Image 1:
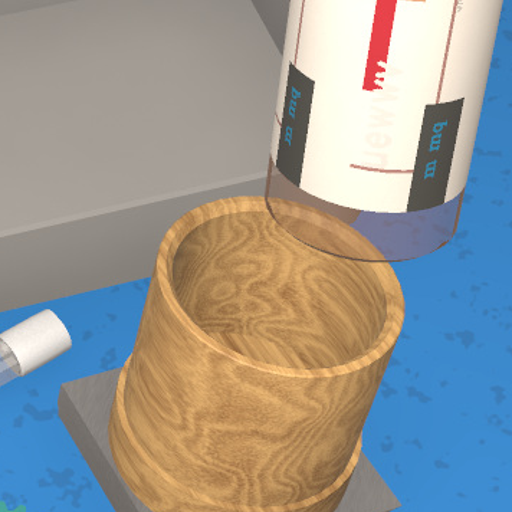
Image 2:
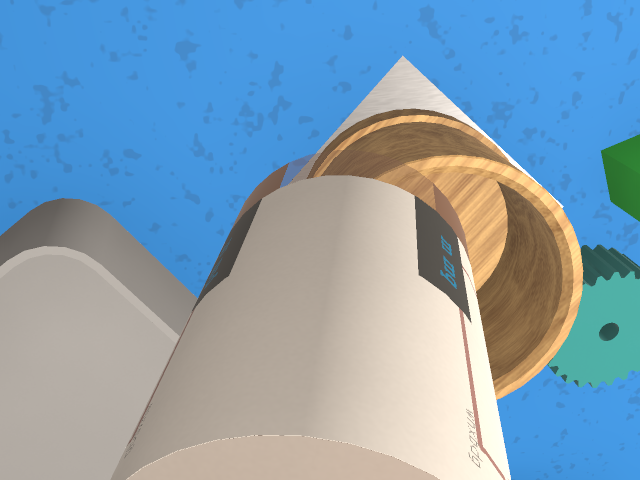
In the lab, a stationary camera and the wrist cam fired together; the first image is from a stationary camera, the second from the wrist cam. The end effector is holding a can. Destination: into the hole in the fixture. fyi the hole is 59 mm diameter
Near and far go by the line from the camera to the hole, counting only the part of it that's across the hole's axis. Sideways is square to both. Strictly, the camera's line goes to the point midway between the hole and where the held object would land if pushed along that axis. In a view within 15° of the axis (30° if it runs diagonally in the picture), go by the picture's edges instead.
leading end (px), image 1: (359, 212)
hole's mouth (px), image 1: (281, 280)
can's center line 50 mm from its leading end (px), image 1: (386, 49)
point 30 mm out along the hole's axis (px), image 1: (307, 198)
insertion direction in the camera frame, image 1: [-0.16, 0.77, 0.62]
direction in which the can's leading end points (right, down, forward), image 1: [-0.07, 0.87, 0.48]
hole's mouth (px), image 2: (446, 291)
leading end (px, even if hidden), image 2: (347, 258)
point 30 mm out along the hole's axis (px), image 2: (474, 344)
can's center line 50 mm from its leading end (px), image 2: (328, 398)
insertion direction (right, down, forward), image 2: [-0.02, -0.30, 0.95]
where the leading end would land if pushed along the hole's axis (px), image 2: (344, 243)
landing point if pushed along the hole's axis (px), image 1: (349, 242)
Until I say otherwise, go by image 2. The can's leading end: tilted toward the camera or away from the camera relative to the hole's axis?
toward
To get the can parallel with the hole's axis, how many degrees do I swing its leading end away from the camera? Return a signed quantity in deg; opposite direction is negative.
5.4
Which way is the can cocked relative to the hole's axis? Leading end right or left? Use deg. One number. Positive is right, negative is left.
9.9
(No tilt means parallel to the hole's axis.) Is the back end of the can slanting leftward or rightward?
It slants leftward.
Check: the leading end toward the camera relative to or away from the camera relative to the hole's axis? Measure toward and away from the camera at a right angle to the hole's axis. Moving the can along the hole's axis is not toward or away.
toward
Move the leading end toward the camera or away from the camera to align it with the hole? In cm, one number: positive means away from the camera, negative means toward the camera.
2.10
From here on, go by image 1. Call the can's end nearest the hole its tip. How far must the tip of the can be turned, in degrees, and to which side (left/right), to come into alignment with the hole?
8.1 degrees, left
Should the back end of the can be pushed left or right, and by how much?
Right, 8.1°
